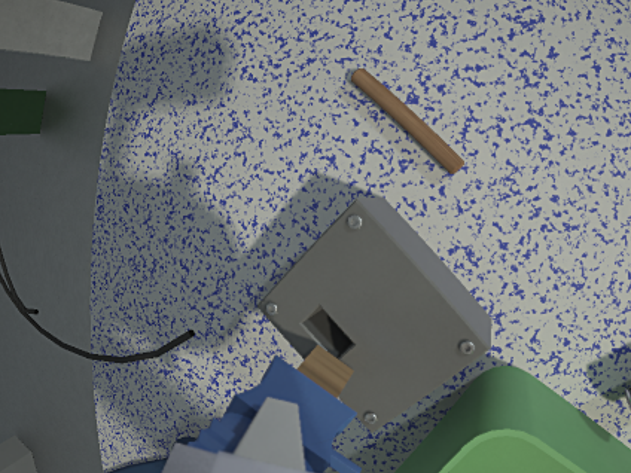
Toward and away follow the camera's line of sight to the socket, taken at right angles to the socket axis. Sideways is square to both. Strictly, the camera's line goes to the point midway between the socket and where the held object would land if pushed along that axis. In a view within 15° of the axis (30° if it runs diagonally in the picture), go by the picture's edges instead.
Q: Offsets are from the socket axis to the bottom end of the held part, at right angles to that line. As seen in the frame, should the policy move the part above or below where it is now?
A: Above
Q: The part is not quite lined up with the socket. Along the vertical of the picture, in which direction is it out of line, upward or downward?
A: Downward
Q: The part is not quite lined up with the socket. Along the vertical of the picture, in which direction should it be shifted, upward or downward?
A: Upward
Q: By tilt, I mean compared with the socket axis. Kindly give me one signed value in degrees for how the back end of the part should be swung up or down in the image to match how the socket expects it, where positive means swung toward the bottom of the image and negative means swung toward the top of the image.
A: -4°
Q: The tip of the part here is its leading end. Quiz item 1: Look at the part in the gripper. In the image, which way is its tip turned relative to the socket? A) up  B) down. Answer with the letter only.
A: A
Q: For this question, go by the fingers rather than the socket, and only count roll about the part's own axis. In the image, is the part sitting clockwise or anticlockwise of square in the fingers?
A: clockwise
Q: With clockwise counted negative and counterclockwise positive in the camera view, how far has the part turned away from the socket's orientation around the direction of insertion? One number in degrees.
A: +12°
